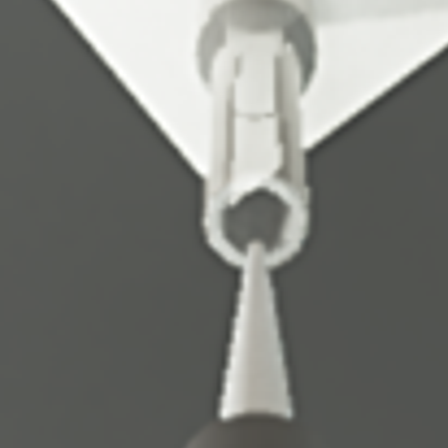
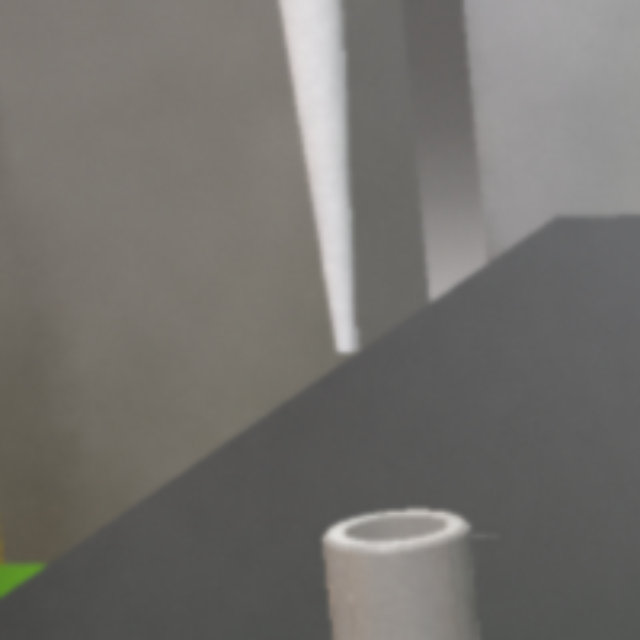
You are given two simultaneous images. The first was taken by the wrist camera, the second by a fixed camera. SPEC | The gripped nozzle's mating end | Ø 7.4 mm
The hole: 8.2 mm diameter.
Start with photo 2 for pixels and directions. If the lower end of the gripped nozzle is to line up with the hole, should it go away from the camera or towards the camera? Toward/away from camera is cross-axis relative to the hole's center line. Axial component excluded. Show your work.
Photo 2: tip at [347, 349], hole at [395, 528]
Photo 1: tip at [256, 248], hole at [256, 222]
Let g be the gap along the axis, d the offset away from photo 2's camera, and s the offset to the right in photo 2
s ≈ -2.3 mm
In photo 2 it looks 13.9 mm out along the axis: 0.97 g + 0.24 d = 13.9
In photo 1 it looks 0.0 mm across the axis (right is positive): 0.91 d + 0.41 s = 0.0
Solving: g = 14.1 mm, d = 1.0 mm
Answer: Towards
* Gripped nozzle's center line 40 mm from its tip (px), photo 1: [256, 424]
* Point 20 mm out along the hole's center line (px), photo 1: [256, 295]
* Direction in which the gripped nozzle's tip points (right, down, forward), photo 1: [0.00, -0.52, 0.85]
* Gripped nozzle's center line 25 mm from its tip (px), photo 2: [313, 19]
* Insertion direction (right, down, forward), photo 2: [0.06, 0.94, 0.32]
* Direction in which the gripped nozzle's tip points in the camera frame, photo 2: [0.06, 0.94, 0.32]
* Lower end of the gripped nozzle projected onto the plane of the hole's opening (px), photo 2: [365, 527]
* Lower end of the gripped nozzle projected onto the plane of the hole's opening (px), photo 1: [256, 199]

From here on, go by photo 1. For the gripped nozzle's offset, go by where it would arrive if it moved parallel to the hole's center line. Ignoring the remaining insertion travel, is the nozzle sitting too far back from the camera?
No.
